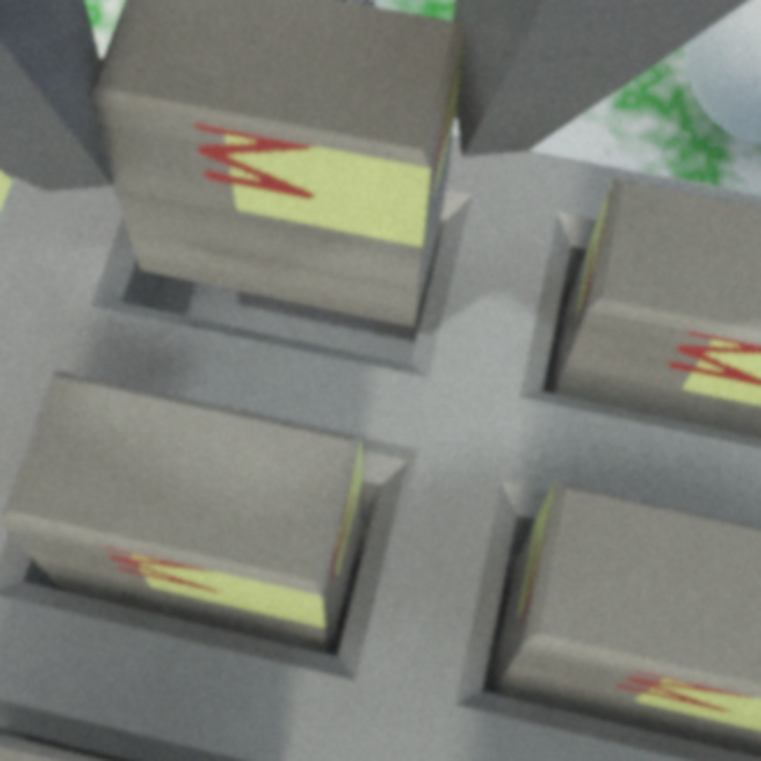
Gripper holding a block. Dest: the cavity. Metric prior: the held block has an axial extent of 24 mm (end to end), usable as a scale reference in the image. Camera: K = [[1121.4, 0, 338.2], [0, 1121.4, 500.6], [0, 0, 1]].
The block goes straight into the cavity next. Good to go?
Yes. It's lined up and straight, so push it straight in.
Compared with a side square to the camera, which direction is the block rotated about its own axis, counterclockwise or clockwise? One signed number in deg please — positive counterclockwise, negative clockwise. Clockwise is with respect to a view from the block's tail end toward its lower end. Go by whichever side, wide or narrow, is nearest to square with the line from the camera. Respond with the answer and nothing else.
-19
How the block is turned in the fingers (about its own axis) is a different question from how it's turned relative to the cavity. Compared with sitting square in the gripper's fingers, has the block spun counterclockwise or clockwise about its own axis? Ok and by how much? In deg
Clockwise, 19°
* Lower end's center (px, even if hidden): (294, 241)
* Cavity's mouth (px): (284, 249)
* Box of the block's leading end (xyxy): [153, 166, 433, 321]
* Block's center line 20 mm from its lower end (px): (281, 94)
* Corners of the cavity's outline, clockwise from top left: (166, 152), (447, 208), (411, 354), (116, 291)
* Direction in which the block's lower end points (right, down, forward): [0.01, 0.34, 0.94]
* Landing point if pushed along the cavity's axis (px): (295, 257)
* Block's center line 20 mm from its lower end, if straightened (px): (281, 94)
